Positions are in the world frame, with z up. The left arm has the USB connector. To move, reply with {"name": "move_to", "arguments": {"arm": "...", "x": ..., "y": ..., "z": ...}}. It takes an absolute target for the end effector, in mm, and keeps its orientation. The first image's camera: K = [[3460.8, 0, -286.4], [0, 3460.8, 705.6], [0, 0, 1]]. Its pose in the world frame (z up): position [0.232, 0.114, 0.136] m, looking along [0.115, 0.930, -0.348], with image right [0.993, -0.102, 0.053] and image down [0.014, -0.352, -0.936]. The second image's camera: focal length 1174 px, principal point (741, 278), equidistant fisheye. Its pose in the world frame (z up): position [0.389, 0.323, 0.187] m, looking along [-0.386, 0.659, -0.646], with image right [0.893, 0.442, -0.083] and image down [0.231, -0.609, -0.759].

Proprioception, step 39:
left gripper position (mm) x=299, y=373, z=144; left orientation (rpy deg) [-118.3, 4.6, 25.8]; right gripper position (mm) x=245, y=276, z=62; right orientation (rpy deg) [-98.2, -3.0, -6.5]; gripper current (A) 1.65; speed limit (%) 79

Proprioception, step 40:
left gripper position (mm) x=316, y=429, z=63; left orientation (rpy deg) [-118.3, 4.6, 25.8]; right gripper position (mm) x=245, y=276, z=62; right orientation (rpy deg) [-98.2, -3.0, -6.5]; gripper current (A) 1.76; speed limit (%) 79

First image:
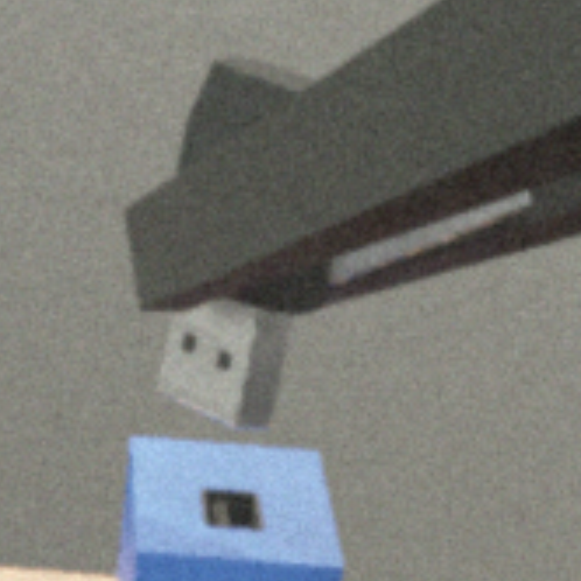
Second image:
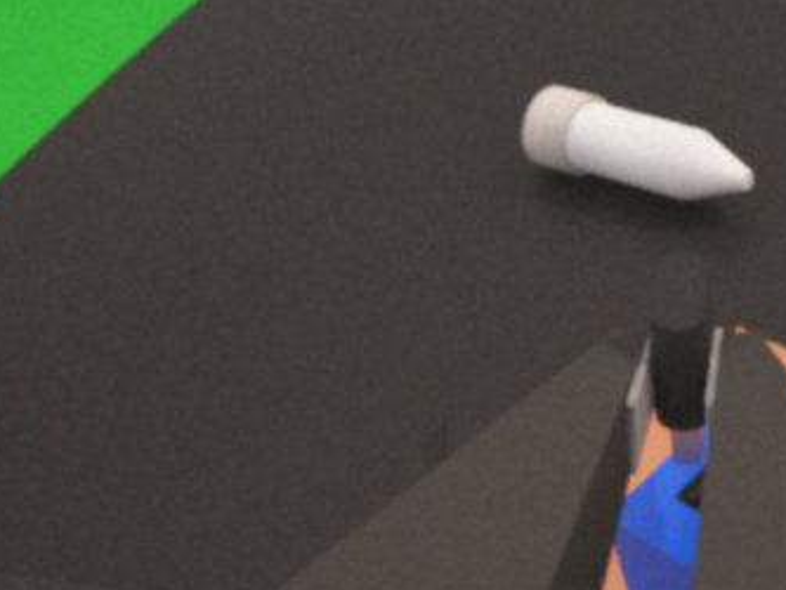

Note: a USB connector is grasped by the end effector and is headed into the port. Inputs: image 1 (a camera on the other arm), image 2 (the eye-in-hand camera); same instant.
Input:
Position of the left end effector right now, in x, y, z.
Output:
x=316, y=429, z=63
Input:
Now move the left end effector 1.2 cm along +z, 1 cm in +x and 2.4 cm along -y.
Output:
{"name": "move_to", "arguments": {"arm": "left", "x": 326, "y": 405, "z": 75}}
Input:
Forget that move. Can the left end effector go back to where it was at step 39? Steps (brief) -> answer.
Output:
Now at x=316, y=429, z=63
Move by x=-17, y=-56, z=81
x: 316 - 17 = 299
y: 429 - 56 = 373
z: 63 + 81 = 144
Final answer: {"name": "move_to", "arguments": {"arm": "left", "x": 299, "y": 373, "z": 144}}
